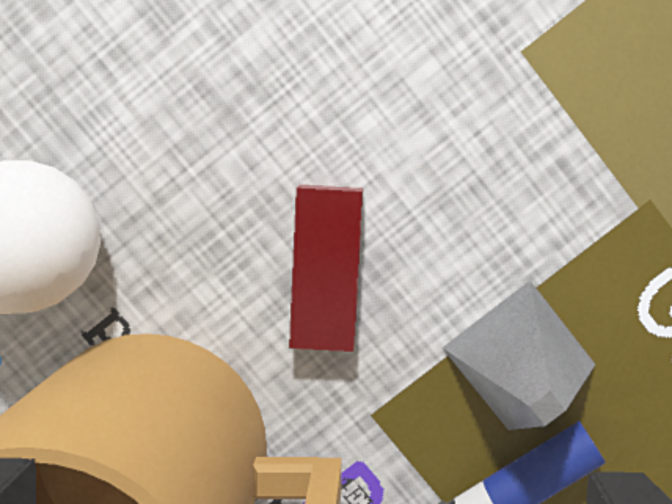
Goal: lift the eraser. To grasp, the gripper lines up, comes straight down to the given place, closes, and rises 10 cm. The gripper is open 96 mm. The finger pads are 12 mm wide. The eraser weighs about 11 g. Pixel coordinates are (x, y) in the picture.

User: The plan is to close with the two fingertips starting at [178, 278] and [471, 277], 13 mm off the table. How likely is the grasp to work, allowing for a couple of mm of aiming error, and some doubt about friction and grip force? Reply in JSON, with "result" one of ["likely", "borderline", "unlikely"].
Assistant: {"result": "borderline"}
